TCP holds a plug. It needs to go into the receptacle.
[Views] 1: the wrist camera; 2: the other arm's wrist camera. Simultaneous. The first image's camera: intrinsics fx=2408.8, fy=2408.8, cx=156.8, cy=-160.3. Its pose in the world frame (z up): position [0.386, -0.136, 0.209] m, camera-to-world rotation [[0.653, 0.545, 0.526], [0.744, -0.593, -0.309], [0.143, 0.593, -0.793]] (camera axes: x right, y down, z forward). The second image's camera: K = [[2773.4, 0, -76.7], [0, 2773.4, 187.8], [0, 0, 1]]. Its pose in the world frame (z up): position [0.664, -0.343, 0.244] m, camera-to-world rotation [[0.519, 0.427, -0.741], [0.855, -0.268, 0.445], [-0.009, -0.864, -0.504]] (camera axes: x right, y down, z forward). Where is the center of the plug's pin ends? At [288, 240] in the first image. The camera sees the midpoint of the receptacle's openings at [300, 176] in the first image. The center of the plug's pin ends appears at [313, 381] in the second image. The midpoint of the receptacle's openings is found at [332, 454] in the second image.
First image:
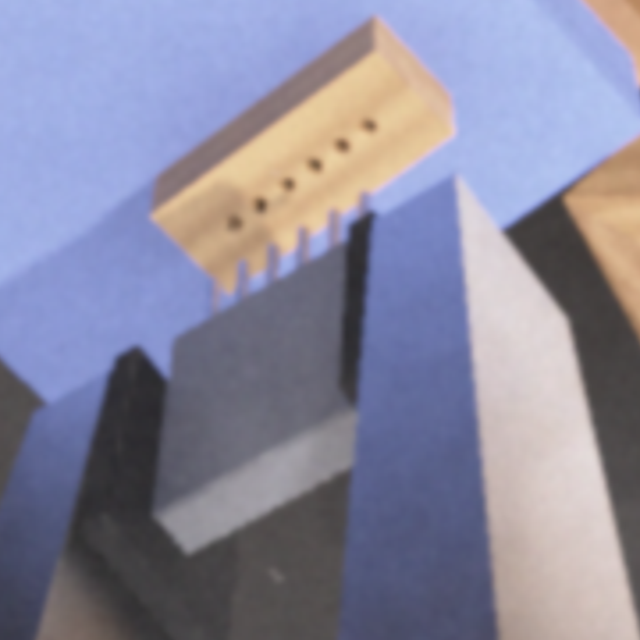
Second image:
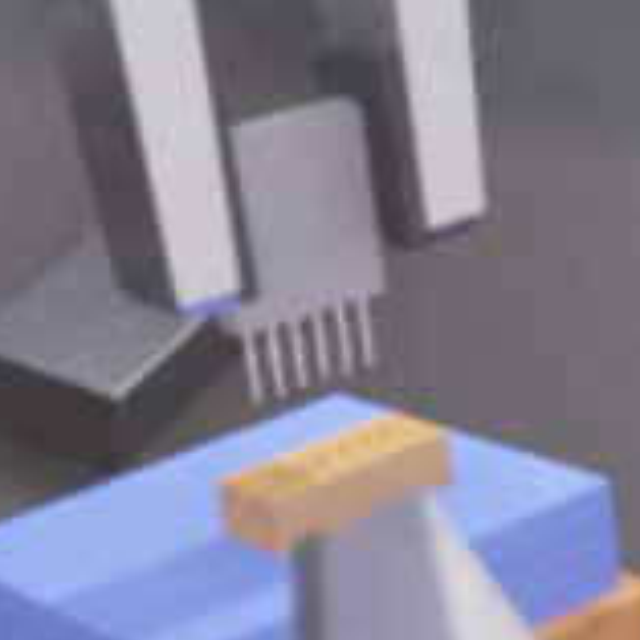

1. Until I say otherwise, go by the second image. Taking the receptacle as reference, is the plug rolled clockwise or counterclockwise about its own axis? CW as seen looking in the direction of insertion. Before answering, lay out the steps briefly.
Across its tip, its midline runs from [253, 401] to [372, 362]
Matched to the receptacle, that would run from [257, 402] to [368, 361]
So it's rolled about 6° clockwise
Answer: clockwise
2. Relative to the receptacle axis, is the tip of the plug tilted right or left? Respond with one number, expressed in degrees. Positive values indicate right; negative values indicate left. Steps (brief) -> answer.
Tip at [313, 381]
20 mm back along its center line: [284, 181]
If it were straight, that would be at [284, 181]
The difference has a component of 0.0 px left
At about 10.75 px/mm, that's 0.0 / 10.75 = 0.0 mm
Its tail end leans asin(0.0 / 20) = 0° that way
Answer: 0
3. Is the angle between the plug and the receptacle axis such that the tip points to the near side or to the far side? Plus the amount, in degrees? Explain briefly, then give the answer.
If it were straight, the plug would be seen about 71° from end-on
It's seen about 71° from end-on
Its tail end leans 71 - 71 = 0°
Answer: 0°
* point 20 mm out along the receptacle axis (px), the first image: [295, 336]
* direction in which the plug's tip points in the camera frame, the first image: [0.07, -0.39, 0.92]
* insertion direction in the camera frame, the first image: [0.07, -0.39, 0.92]
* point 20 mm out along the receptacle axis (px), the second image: [303, 257]
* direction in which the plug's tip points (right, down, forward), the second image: [0.17, 0.95, 0.24]
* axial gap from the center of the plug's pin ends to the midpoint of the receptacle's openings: 7.8 mm
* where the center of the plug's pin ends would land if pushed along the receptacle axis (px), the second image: [324, 457]
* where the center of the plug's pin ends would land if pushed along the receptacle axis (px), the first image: [290, 182]
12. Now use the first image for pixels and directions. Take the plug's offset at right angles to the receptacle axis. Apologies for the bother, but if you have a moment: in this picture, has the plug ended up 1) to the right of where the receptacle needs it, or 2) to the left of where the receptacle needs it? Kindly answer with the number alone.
2
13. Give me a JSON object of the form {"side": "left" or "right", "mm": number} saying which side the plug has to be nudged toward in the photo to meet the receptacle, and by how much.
{"side": "right", "mm": 0.7}
